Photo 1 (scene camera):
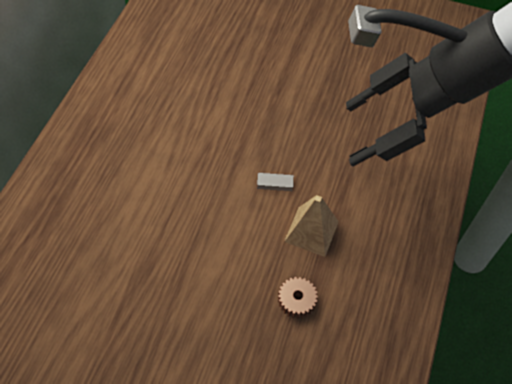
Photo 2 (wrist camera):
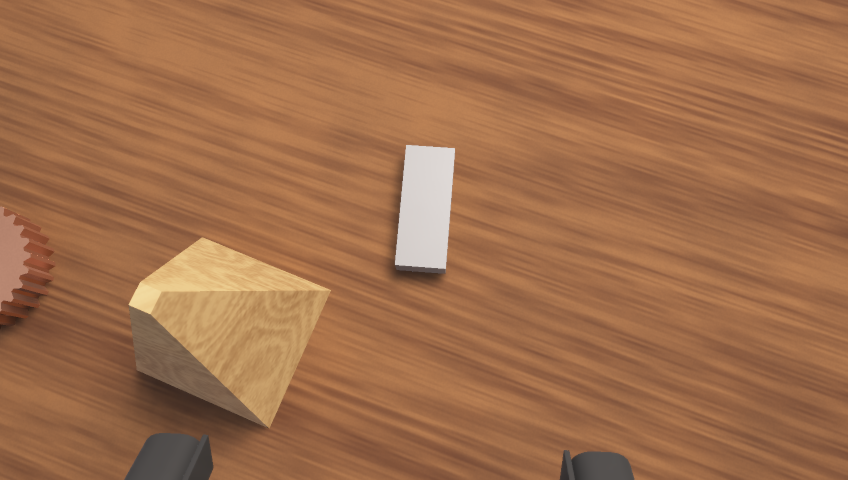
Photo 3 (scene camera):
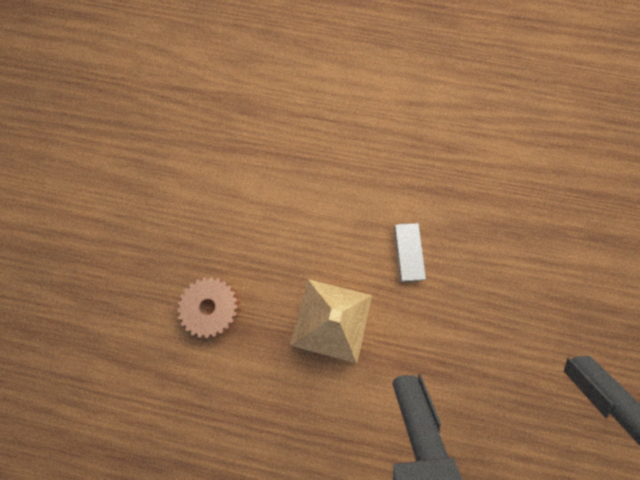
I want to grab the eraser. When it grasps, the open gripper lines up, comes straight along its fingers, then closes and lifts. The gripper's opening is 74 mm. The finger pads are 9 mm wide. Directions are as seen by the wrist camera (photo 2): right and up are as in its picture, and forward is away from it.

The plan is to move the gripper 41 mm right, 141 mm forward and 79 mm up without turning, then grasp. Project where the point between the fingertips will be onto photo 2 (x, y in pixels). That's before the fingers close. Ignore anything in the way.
[504, 159]

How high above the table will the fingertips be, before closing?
9 mm

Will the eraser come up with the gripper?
No

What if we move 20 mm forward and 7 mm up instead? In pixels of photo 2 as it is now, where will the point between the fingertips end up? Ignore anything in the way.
[389, 401]

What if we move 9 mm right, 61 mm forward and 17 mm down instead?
[427, 452]
